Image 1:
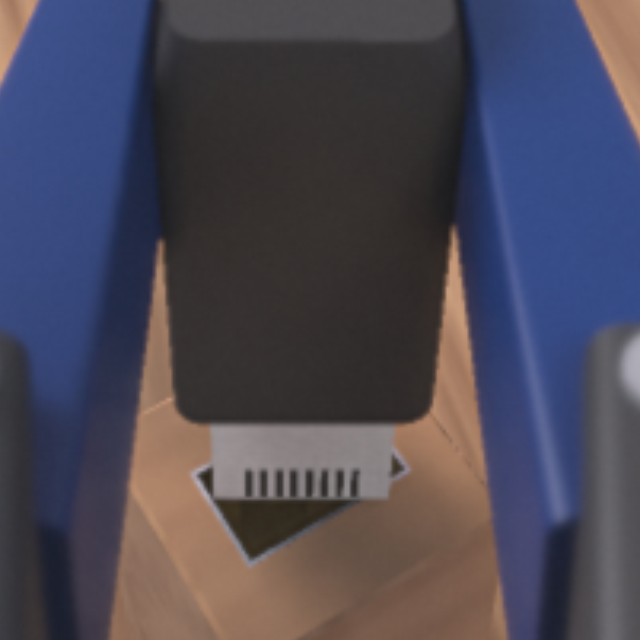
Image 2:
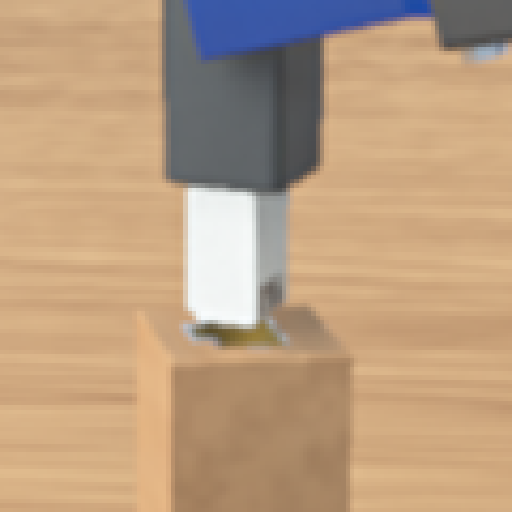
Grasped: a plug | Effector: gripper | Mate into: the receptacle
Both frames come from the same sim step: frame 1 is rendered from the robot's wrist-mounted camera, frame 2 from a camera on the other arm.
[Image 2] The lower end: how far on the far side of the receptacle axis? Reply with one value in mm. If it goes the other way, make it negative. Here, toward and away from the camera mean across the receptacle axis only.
0.0
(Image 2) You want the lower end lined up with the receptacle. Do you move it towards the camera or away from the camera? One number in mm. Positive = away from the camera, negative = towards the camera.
0.0
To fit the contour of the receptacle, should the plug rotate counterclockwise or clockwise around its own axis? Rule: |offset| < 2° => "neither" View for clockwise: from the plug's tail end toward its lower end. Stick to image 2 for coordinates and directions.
Counterclockwise
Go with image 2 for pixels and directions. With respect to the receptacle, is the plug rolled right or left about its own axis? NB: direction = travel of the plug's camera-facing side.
Left
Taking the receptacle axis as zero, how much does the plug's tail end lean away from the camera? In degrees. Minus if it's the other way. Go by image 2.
1
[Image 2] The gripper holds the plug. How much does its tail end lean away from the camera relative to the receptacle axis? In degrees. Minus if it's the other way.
1
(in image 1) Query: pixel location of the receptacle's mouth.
(301, 472)
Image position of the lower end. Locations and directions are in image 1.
(301, 455)
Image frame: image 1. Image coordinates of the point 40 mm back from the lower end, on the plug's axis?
(309, 54)
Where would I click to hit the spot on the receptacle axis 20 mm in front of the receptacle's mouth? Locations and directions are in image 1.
(301, 304)
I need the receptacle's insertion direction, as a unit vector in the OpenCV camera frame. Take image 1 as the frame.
[-0.02, 0.73, 0.68]
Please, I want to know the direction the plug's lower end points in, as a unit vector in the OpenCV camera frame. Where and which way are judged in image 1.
[-0.03, 0.73, 0.68]
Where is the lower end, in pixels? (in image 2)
(242, 311)
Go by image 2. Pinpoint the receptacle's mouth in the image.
(242, 331)
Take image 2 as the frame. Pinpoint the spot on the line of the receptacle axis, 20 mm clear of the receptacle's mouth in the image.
(244, 151)
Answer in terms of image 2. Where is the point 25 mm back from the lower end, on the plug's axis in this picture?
(244, 83)
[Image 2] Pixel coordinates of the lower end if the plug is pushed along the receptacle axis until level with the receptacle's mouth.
(242, 331)
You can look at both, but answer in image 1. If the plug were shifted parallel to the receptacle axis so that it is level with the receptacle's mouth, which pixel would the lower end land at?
(301, 472)
